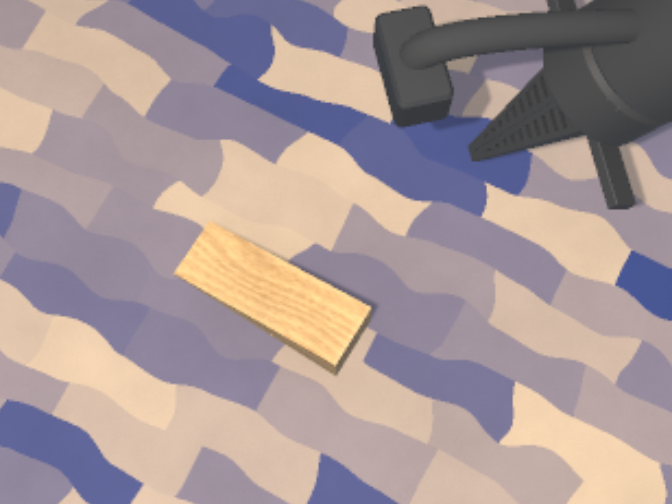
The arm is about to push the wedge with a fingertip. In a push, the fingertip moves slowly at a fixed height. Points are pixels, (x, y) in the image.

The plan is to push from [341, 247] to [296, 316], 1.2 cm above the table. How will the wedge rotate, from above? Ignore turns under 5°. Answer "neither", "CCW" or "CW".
CW
